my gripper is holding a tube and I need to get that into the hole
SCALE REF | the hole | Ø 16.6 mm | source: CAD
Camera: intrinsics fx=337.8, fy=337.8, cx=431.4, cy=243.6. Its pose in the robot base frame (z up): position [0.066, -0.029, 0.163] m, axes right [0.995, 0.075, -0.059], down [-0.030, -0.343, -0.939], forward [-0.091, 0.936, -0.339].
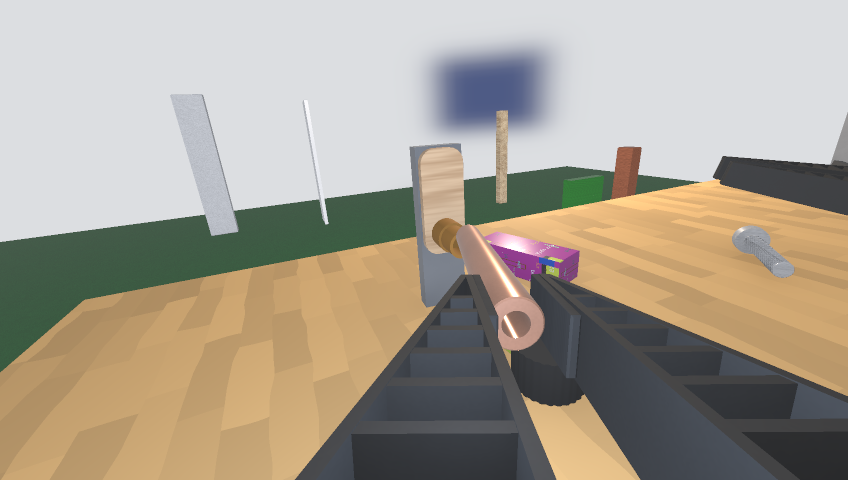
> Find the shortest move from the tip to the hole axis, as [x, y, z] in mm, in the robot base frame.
[9.5, 4.0, -18.8]
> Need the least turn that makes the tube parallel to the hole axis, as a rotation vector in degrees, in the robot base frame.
[8, 3, 19]
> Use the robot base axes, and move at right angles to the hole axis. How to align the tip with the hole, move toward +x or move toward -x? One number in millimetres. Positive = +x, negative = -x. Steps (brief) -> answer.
Move to the right ≈ 11.5 mm, along [0.92, 0.39, -0.06]
Move toward the bottom of the picture ≈ 18.1 mm, along [-0.06, -0.02, -1.00]
x: 11.5 × 0.92 + 18.1 × -0.06 = 9.5 mm
Answer: 9.5
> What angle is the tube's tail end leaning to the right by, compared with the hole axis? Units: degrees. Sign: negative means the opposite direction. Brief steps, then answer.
Tip at (468, 236)
50 mm back along its center line: (477, 254)
If it were straight, that would be at (508, 264)
The difference has a component of 28.7 px to the left
At about 1.76 px/mm, that's 28.7 / 1.76 = 16.3 mm
Its tail end leans asin(16.3 / 50) = 19° that way, so its tip points to the right
Answer: -19
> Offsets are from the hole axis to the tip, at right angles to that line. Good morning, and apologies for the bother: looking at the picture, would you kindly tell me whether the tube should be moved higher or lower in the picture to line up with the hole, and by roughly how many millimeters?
Lower, by 18.1 mm
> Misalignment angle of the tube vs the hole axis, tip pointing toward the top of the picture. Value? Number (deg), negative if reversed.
-7
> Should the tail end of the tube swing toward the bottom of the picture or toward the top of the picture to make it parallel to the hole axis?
down
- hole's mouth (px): (462, 245)
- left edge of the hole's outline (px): (452, 246)
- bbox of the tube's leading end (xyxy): [456, 224, 480, 248]
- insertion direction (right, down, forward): [-0.32, -0.30, 0.90]
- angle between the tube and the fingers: 0 degrees
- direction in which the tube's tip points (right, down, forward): [0.01, -0.20, 0.98]
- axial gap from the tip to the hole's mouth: 33.4 mm
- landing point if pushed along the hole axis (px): (449, 223)
